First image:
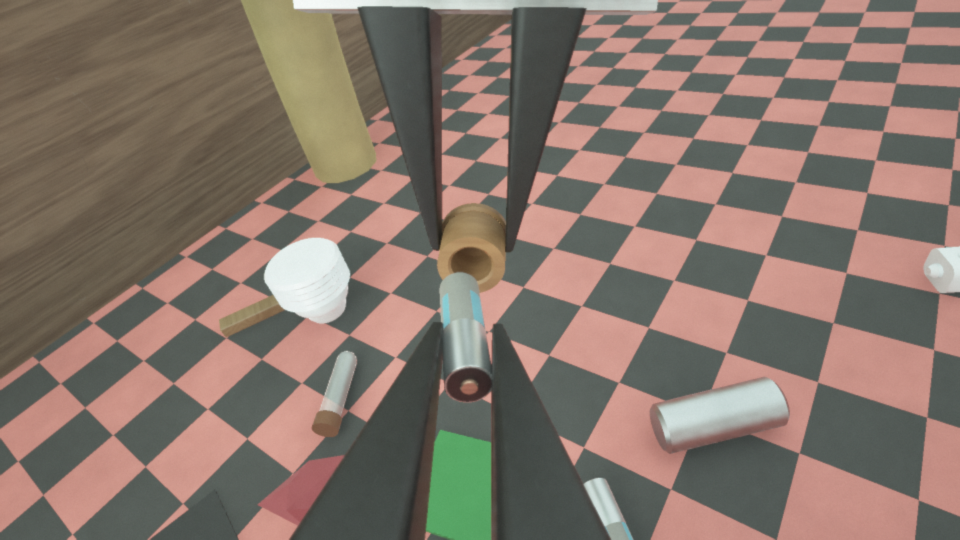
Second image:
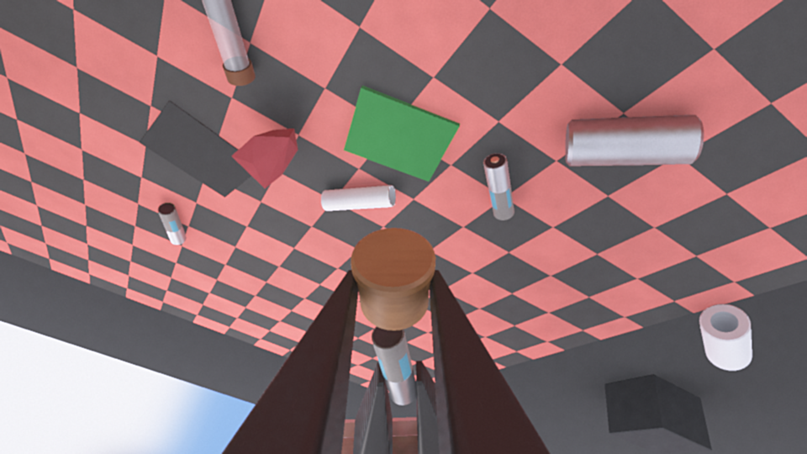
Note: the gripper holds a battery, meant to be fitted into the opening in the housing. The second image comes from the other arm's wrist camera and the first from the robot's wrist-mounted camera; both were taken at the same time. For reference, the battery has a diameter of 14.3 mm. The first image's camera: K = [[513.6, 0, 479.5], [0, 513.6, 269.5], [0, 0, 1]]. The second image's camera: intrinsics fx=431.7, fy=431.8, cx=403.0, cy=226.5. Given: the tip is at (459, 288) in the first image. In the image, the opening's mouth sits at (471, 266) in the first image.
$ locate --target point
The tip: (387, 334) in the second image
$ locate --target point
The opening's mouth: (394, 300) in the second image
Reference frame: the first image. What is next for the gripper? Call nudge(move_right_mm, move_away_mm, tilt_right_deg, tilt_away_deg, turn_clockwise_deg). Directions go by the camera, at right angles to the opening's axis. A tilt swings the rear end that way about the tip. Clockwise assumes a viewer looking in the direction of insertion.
nudge(3.5, 3.0, -8, 4, 0)
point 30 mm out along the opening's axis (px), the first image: (465, 313)
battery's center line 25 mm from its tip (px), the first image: (463, 330)
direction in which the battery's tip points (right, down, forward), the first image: [-0.09, -0.52, 0.85]
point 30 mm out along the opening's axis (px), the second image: (395, 339)
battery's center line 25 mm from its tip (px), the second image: (396, 365)
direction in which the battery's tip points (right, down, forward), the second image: [-0.14, -0.74, -0.66]
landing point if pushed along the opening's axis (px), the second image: (386, 307)
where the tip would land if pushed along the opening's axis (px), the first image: (463, 259)
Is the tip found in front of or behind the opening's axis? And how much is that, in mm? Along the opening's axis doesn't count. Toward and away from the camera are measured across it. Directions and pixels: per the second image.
in front, 3.2 mm
